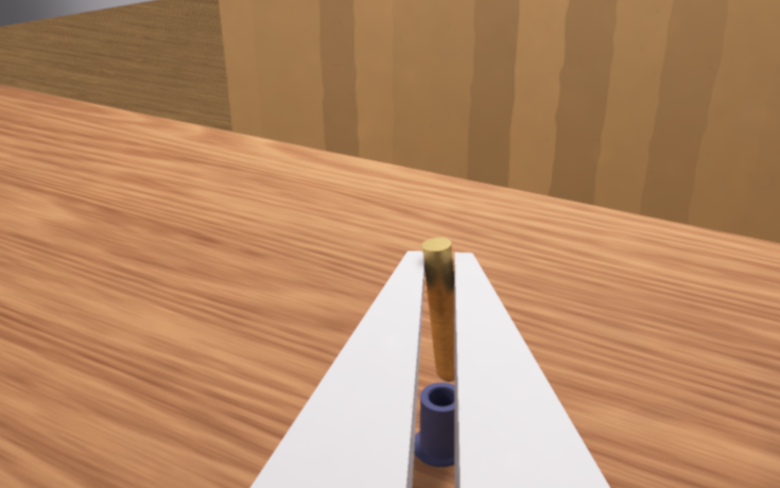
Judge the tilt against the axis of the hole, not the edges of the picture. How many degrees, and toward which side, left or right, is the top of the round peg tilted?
6 degrees, left
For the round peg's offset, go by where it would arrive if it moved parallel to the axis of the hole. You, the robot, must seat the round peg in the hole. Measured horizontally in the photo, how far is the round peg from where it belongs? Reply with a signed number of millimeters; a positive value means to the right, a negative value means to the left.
+2 mm
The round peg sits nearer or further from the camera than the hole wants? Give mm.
Nearer, 4 mm.
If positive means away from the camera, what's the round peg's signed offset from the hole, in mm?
-4 mm
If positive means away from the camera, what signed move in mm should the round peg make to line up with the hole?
+4 mm
